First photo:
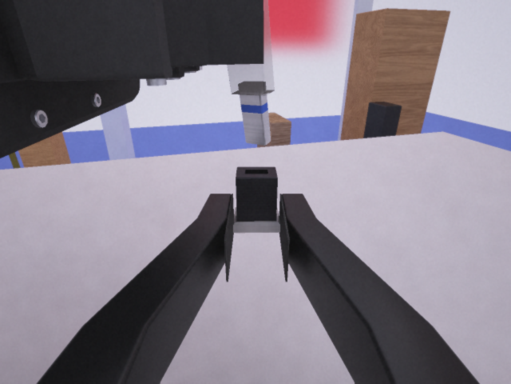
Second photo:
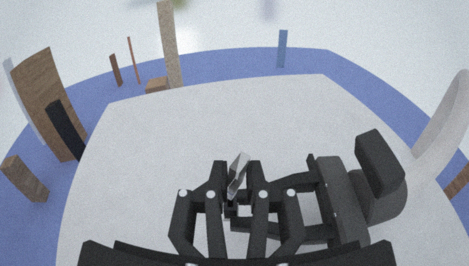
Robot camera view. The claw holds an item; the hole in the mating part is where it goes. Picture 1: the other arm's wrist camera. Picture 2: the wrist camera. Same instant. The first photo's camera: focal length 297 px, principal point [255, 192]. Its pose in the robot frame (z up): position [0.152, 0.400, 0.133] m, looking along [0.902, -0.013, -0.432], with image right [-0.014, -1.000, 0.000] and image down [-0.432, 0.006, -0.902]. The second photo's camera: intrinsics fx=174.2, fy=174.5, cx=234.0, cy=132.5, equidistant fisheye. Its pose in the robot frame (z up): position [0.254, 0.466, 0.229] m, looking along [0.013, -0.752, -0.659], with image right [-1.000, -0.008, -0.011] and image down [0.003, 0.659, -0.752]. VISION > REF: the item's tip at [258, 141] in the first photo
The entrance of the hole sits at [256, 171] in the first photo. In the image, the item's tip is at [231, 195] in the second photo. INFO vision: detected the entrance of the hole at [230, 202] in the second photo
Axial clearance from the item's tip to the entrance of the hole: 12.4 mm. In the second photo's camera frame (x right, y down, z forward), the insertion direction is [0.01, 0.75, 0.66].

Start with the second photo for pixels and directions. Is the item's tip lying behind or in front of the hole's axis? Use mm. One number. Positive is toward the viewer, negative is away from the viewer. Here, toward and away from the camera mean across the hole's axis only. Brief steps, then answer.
The second photo: lower end at [231, 195], hole at [230, 202]
The first photo: lower end at [258, 141], hole at [256, 171]
Let g be the gap along the axis, d the offset away from the second photo's camera, and s the offset to the right in the second photo
s ≈ 1.5 mm
In the second photo it looks 5.9 mm out along the axis: 0.44 g + 0.9 d - 0.01 s = 5.9
In the first photo it looks 10.9 mm out along the axis: 0.93 g + 0.03 d - 0.37 s = 10.9
Solving: g = 12.3 mm, d = 0.6 mm
Final answer: -0.6

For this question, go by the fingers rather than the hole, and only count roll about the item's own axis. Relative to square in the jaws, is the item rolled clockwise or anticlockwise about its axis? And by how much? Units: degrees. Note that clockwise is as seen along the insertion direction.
32° clockwise

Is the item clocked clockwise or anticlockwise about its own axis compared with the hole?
clockwise

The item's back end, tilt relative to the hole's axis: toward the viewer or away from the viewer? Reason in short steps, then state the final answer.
Lower end at [231, 195]
50 mm back along its center line: [240, 162]
If it were straight, that would be at [229, 154]
The difference has a component of 7.9 px toward the viewer
At about 1.32 px/mm, that's 7.9 / 1.32 = 6.0 mm
Its back end leans asin(6.0 / 50) = 7° that way, so its lower end points away from the viewer
Final answer: toward

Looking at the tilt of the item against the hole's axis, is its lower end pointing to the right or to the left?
left

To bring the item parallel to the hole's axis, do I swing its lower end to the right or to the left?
right
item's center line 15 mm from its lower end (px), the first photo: [253, 101]
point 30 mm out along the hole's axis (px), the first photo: [256, 91]
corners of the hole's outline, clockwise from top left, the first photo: [245, 169], [267, 169], [268, 174], [244, 174]
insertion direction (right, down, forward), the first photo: [0.00, 0.90, 0.43]
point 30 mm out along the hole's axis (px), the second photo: [229, 184]
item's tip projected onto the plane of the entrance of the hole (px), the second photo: [232, 201]
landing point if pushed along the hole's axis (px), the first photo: [258, 173]

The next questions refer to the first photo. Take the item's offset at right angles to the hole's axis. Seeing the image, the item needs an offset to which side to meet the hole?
The left

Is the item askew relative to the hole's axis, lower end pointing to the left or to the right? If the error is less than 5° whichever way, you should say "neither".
right

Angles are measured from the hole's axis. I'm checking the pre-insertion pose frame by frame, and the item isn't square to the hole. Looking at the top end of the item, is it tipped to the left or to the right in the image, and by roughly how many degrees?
To the left, about 6°
